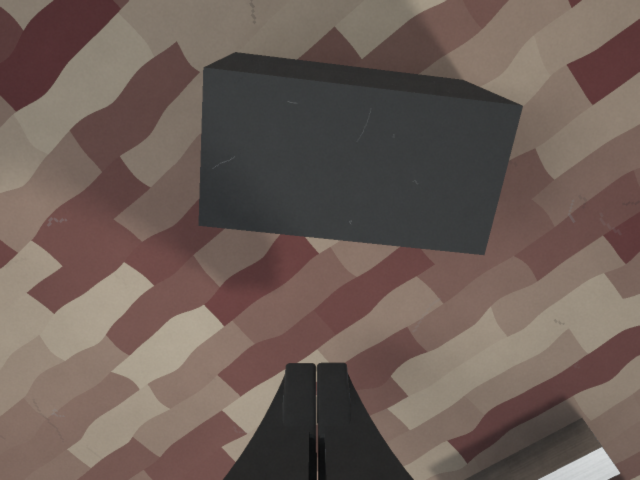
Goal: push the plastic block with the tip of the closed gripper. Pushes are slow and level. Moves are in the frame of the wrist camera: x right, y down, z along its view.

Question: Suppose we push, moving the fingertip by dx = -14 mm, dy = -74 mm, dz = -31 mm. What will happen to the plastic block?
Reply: It slides, and turns clockwise by about 50° (seen from above).

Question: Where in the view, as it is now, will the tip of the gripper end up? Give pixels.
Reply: (250, 84)

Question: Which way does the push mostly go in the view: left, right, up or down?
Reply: up

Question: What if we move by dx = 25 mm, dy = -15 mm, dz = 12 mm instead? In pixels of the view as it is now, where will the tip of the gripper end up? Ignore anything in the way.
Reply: (401, 325)
